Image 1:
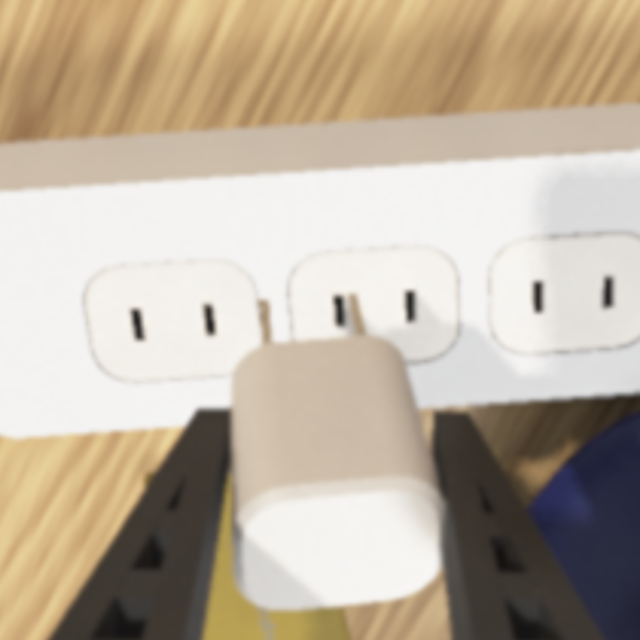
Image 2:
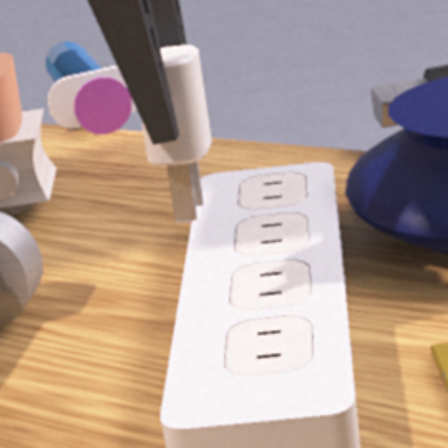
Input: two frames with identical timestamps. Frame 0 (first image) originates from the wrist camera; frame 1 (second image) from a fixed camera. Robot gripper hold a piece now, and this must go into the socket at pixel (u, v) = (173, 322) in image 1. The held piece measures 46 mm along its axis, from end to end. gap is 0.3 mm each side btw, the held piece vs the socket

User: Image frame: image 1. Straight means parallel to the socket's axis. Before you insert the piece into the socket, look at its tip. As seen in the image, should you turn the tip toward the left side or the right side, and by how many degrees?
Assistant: The right side, 5 degrees
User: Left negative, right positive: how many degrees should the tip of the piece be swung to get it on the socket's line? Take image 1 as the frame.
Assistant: 5°
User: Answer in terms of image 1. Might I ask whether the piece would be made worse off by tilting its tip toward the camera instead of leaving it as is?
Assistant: No
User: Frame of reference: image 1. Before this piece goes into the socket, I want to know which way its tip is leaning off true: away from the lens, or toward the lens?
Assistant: Away from the lens
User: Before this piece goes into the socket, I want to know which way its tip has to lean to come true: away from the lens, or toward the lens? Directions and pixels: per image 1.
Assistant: Toward the lens
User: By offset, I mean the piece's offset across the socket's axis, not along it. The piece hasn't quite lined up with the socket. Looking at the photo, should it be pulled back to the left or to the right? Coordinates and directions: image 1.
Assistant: It should be pulled back to the left.
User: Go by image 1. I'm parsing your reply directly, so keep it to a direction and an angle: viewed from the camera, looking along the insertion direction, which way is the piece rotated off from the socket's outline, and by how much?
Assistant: clockwise 4°
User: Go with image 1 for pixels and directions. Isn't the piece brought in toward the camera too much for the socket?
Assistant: Yes
